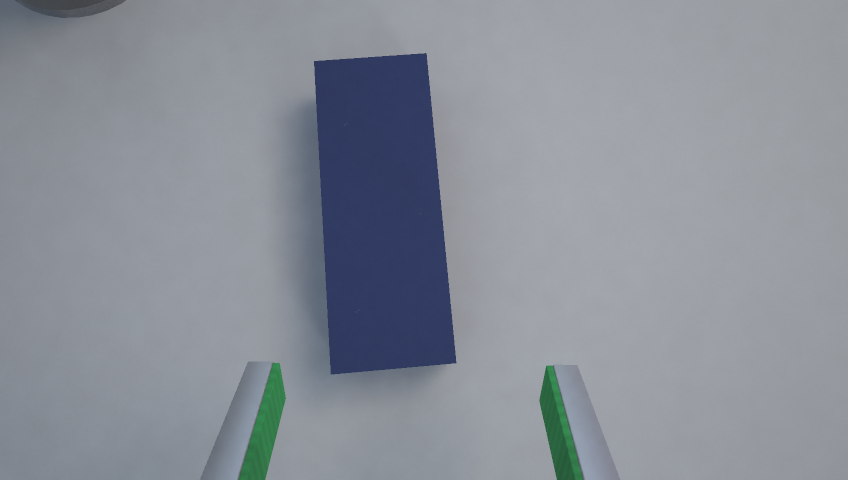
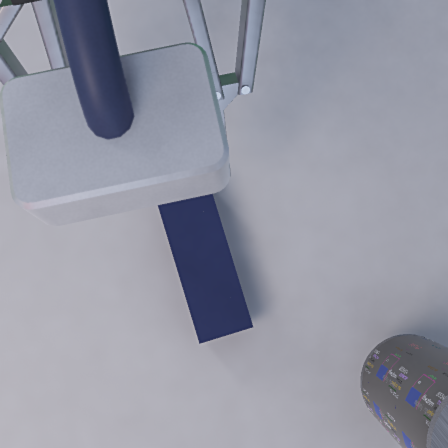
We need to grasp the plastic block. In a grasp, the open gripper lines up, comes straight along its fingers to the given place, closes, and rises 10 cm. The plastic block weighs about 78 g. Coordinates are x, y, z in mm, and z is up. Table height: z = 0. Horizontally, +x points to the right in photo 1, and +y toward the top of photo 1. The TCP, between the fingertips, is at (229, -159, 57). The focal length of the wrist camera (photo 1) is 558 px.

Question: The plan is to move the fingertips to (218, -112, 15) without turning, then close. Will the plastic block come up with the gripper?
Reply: Yes.
